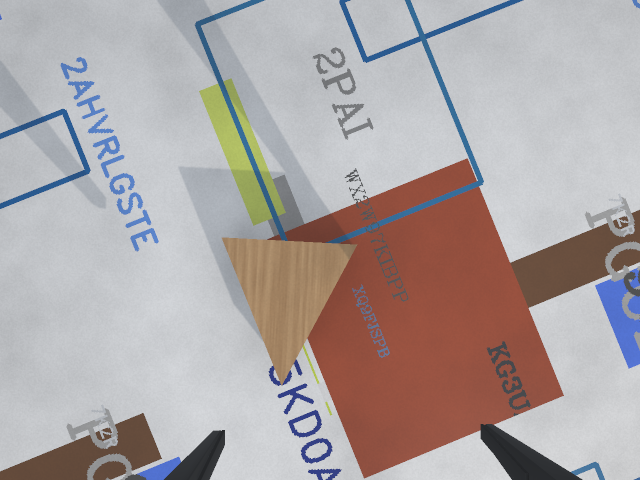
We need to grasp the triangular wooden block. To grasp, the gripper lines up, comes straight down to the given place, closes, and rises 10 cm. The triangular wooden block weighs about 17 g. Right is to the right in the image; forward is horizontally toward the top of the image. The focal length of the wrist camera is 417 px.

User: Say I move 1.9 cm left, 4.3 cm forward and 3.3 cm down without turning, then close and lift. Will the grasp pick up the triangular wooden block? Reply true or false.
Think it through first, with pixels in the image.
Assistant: Open fingertips: [194, 284] and [396, 281]
Their height above the table: 1.7 cm
Way in: clear.
The fingers overlap it by 0.3 cm from their tips.
Width at the pads: 3.8 cm
Once gripped, the pads press on it about 25° from head-on.
Weight: about 17 g
Center of mass: [288, 286], 0.2 cm horizontally from the middle of where it's gripped
The pads can hold that.
Answer: true
